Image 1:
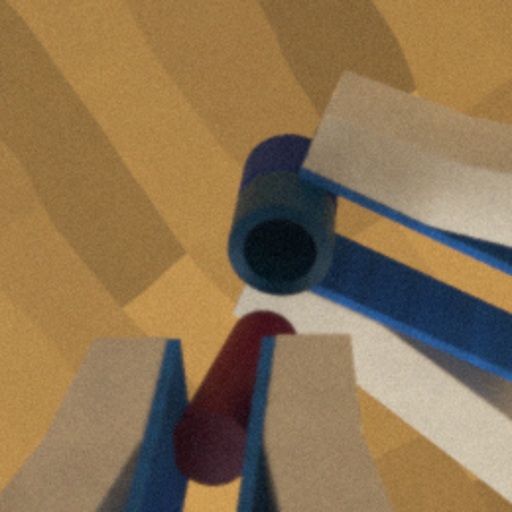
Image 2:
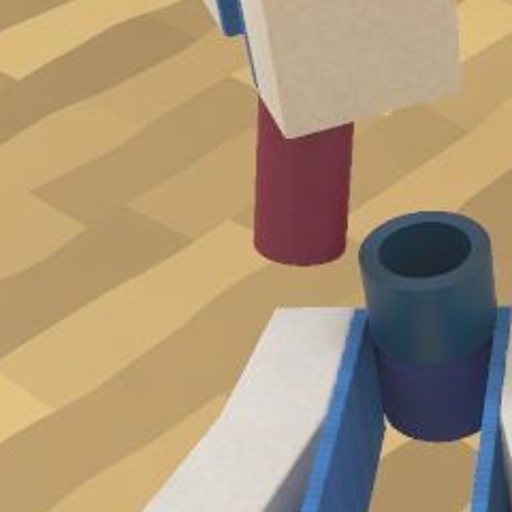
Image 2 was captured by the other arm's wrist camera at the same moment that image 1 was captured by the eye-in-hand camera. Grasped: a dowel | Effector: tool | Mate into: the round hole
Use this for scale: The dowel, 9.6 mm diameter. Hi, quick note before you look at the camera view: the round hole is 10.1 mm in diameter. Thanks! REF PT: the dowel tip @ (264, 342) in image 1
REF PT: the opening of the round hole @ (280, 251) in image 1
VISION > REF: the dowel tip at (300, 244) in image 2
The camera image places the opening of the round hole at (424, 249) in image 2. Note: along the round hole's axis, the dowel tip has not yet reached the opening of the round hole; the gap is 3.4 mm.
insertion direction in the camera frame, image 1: [-0.03, -0.53, 0.84]
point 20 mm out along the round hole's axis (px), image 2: (404, 91)

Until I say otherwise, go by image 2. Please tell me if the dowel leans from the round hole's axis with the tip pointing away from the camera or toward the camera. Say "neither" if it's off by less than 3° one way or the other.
toward

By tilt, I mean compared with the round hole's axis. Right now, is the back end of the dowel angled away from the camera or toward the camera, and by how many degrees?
Away from the camera, 7 degrees
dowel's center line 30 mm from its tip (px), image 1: (220, 429)
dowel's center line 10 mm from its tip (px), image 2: (304, 158)
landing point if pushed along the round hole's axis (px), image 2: (304, 269)
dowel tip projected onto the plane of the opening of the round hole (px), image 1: (266, 329)
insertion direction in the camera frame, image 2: [0.01, 0.78, 0.62]
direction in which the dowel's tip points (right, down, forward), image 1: [0.05, -0.33, 0.94]

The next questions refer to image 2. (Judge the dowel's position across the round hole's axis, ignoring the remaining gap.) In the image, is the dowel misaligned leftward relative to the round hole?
Yes

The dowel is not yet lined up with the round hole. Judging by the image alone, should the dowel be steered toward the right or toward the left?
Toward the right

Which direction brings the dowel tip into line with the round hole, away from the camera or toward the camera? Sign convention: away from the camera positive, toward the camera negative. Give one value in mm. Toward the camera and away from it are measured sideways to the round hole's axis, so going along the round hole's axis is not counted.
0.2

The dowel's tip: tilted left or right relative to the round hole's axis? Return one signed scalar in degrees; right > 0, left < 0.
-11

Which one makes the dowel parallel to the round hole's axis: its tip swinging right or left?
right
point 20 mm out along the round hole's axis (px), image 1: (267, 331)
